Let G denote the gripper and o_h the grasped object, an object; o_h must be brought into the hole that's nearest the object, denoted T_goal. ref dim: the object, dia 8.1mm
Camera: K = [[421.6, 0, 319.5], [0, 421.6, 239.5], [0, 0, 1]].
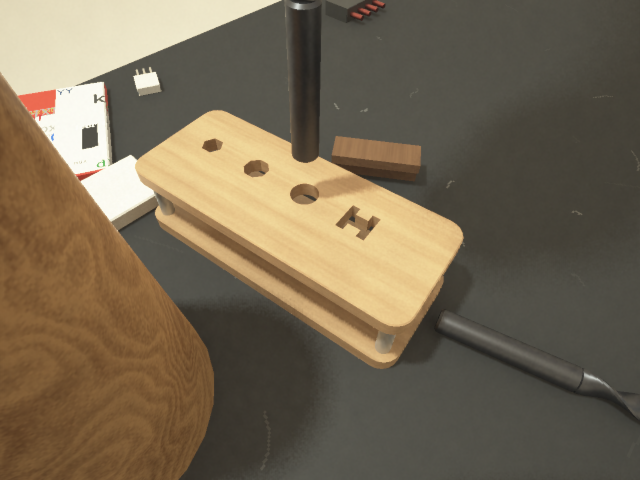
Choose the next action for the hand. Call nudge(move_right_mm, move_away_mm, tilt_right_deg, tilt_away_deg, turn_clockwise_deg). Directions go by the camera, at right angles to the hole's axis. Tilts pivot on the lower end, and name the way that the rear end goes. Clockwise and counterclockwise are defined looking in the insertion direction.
nudge(-0.4, -0.2, 0, 0, 0)
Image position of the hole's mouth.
[304, 193]
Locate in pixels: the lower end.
[305, 155]
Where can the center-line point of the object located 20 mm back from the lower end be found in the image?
[304, 95]
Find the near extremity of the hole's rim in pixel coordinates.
[304, 204]
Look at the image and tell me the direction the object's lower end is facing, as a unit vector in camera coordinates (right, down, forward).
[-0.02, 0.62, 0.79]
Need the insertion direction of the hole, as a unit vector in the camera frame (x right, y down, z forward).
[-0.02, 0.62, 0.79]
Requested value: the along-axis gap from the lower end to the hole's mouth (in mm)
16.0
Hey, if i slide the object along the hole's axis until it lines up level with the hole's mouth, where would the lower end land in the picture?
[305, 193]
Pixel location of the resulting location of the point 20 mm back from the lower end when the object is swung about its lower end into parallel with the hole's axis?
[304, 95]
